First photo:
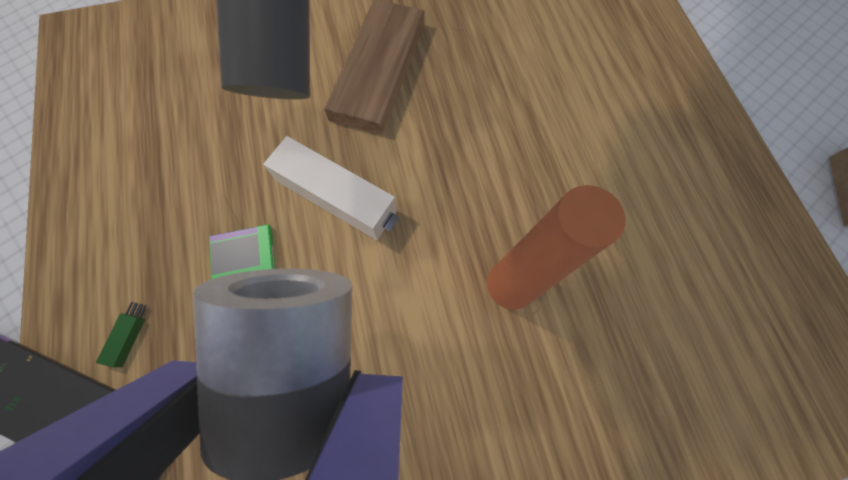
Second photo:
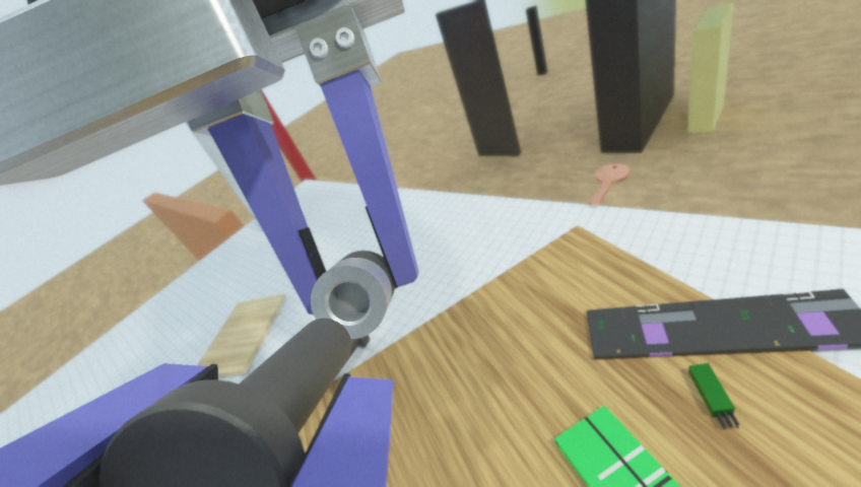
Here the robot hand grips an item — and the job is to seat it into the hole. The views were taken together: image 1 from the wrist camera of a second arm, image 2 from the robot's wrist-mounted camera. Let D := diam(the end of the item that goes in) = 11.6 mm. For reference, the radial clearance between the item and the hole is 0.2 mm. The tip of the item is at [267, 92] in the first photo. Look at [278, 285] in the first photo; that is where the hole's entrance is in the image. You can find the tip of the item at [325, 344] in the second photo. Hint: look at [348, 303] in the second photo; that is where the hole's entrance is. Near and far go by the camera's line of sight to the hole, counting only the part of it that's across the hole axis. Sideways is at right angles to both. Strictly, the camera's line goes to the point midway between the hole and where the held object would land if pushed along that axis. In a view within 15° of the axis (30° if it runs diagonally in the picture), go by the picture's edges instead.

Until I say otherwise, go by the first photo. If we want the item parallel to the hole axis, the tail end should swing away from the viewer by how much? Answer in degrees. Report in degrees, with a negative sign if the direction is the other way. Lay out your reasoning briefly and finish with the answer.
If it were straight, the item would be seen about 101° from end-on
It's seen about 97° from end-on
Its tail end leans 101 - 97 = 4° toward the viewer, so its tip points away from the viewer
=> 4
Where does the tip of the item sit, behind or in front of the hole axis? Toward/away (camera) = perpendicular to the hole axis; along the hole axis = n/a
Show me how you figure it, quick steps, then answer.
The first photo: tip at [267, 92], hole at [278, 285]
The second photo: tip at [325, 344], hole at [348, 303]
Let g be the gap along the axis, d the offset away from the first photo's camera, and s the offset to the right in the first photo
s ≈ -1.2 mm
In the first photo it looks 27.1 mm out along the axis: 0.96 g + 0.26 d = 27.1
In the second photo it looks 1.2 mm across the axis (right is positive): 0.99 d - 0.17 s = 1.2
Solving: g = 28.0 mm, d = 1.0 mm
=> Behind
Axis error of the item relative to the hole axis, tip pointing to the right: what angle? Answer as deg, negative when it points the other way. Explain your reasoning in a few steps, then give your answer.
Tip at [267, 92]
10 mm back along its center line: [265, 15]
If it were straight, that would be at [266, 16]
The difference has a component of 1.3 px to the left
At about 8.05 px/mm, that's 1.3 / 8.05 = 0.2 mm
Its tail end leans asin(0.2 / 10) = 1° that way, so its tip points to the right
=> 1
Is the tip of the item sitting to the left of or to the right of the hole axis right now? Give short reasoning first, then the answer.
Tip at [267, 92], hole at [278, 285]
Gap along the axis ≈ 27.8 mm
Pushed straight in, it lands at [269, 283]
Its miss has a component of 8.3 px to the left
Scale that way ≈ 7.09 px/mm
Offset = 8.3 / 7.09 = 1.2 mm
=> Left
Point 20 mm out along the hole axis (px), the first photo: [276, 149]
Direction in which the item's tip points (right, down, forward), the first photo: [-0.05, 0.98, 0.21]
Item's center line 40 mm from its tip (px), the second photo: [210, 474]
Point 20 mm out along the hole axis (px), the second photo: [328, 330]
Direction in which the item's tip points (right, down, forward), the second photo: [0.06, -0.11, 0.99]
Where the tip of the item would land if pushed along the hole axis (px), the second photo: [353, 303]
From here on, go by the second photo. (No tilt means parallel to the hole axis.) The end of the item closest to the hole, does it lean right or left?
It leans right.
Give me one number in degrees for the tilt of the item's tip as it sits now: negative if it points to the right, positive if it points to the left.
-2°
